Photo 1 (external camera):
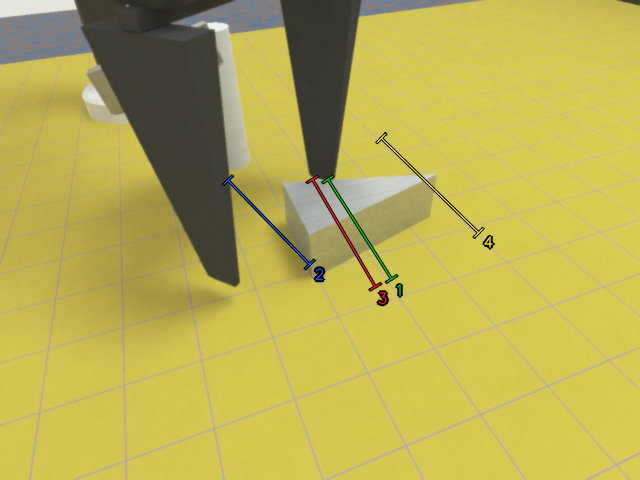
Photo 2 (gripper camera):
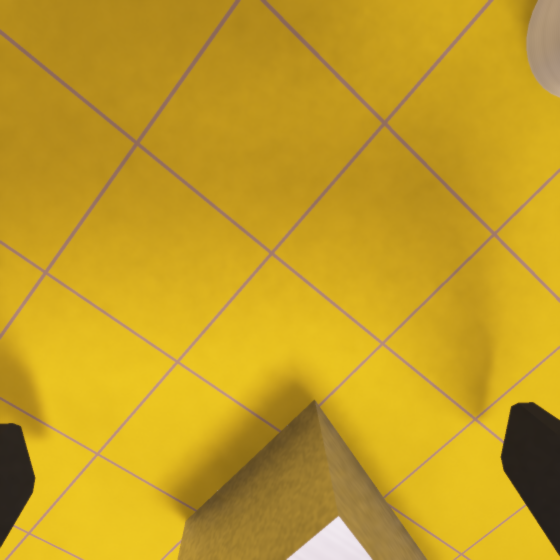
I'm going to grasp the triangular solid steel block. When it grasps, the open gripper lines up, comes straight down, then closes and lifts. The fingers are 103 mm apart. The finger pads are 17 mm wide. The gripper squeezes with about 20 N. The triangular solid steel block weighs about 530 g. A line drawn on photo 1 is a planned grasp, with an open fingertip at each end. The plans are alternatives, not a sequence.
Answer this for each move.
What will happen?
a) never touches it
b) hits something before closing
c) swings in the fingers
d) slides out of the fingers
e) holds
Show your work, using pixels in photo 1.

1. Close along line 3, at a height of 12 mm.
Open fingertips: (312, 179) and (375, 286)
Way in: clear.
The fingers overlap it by 19 mm from their tips.
Width at the pads: 41 mm
Once gripped, the pads press on it about 15° from head-on.
Weight: about 530 g
Center of mass: (344, 217), 4 mm horizontally from the middle of where it's gripped
The pads can hold that.
Answer: e

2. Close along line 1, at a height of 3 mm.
Open fingertips: (328, 179) and (391, 278)
Way in: clear.
The fingers overlap it by 28 mm from their tips.
Width at the pads: 34 mm
Once gripped, the pads press on it about 15° from head-on.
Weight: about 530 g
Center of mass: (344, 217), 10 mm horizontally from the middle of where it's gripped
The pads can hold that.
Answer: e
